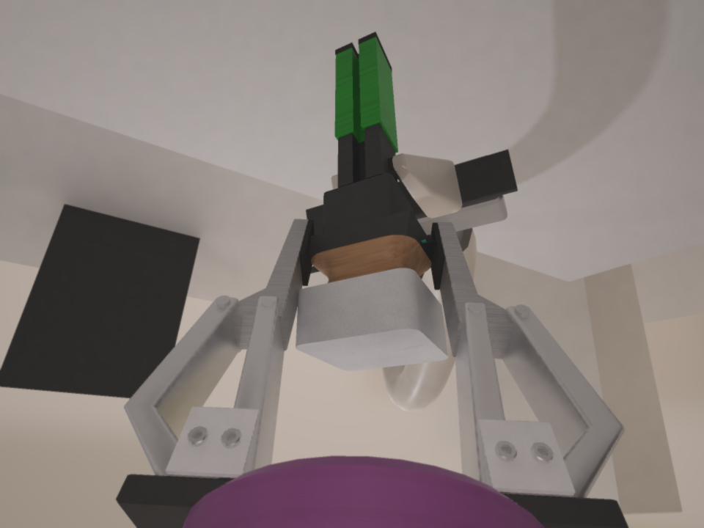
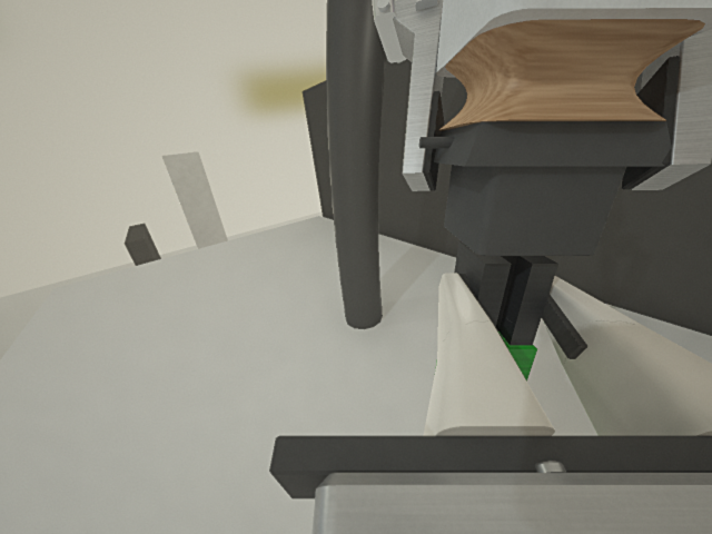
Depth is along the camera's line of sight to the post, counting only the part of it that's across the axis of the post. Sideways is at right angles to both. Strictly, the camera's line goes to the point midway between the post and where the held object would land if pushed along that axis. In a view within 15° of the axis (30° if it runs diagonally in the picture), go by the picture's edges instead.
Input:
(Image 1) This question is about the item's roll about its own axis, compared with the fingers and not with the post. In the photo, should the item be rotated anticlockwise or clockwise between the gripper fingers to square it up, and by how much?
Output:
It should be rotated 24° clockwise between the fingers.
